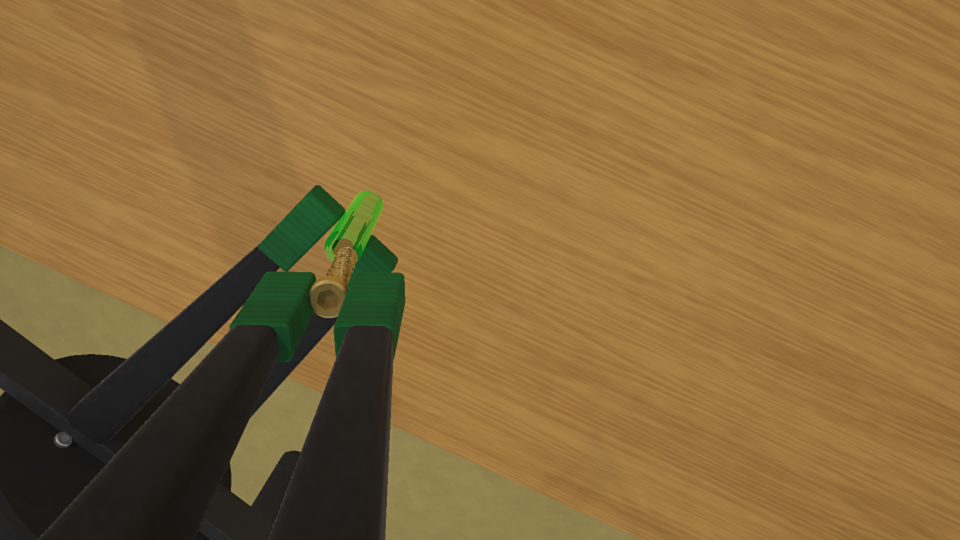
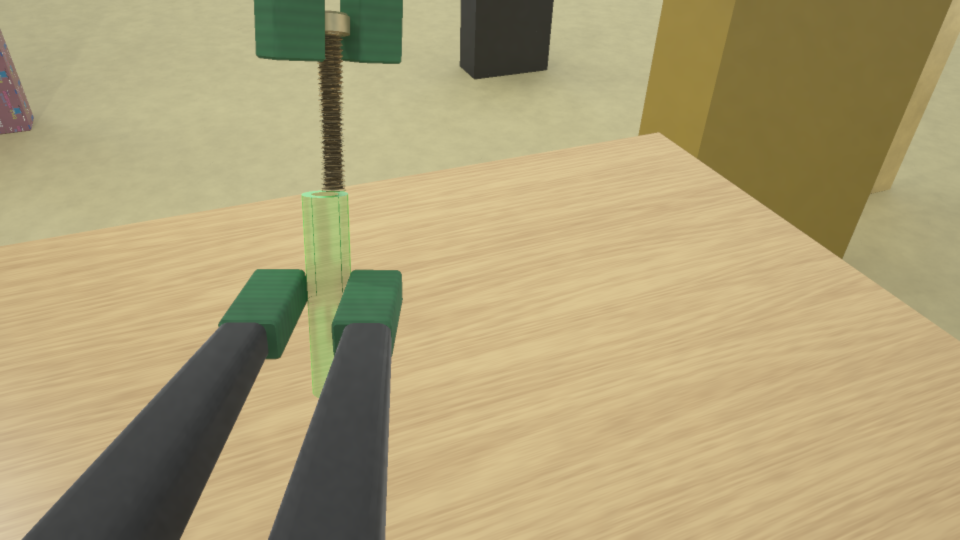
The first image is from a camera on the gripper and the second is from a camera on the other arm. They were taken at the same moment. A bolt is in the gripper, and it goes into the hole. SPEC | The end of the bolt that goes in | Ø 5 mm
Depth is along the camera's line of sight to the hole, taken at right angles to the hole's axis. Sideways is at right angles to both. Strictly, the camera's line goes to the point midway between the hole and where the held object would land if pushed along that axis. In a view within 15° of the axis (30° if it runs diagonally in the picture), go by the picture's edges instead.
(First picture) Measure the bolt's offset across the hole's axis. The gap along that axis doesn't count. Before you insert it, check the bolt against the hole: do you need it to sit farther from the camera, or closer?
Closer

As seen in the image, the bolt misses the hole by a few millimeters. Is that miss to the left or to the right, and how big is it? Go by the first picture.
To the right, 1.7 mm

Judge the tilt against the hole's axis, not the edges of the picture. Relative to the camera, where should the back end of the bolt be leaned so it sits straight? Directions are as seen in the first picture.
Away from the camera

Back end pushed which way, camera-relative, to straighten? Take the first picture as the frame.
Away from the camera.

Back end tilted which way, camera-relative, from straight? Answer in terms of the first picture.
Toward the camera.
